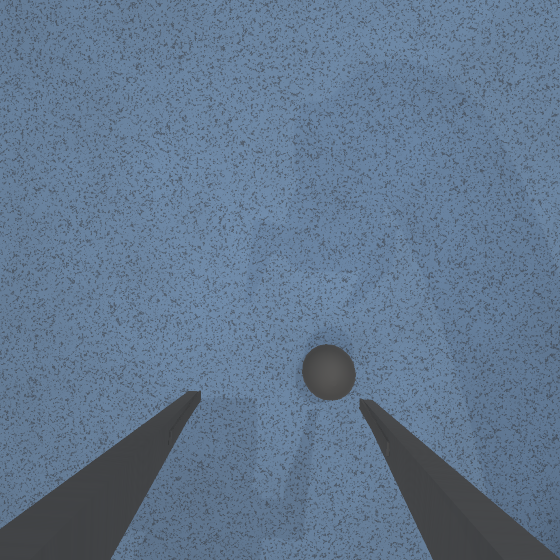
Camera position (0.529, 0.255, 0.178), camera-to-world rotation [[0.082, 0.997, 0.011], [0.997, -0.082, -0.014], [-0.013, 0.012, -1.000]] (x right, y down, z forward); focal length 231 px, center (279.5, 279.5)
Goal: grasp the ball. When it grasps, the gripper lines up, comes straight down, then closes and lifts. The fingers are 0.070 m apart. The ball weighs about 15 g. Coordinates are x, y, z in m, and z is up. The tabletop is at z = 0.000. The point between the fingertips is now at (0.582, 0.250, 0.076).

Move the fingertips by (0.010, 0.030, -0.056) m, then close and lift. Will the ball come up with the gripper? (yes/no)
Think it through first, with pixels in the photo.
Open fingertips: (275, 364) and (377, 369)
Their height above the table: 0.020 m
Way in: clear.
The fingers overlap it by 0.016 m from their tips.
Width at the pads: 0.035 m
Once gripped, the pads press on it about 10° from head-on.
Weight: about 15 g
Center of mass: (328, 371), 0.004 m horizontally from the middle of where it's gripped
The pads can hold that.
Answer: yes

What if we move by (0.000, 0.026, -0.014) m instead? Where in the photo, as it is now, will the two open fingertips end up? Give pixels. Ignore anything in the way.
(261, 377) and (401, 384)

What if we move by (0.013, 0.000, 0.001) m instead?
(203, 426) and (362, 434)

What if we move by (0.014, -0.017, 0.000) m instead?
(166, 428) and (323, 436)

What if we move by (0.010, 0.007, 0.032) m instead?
(190, 480) and (421, 493)

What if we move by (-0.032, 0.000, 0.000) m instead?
(194, 324) and (353, 331)

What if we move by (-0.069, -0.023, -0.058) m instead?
(188, 256) and (289, 260)

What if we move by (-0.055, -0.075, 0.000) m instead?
(23, 285) and (179, 292)
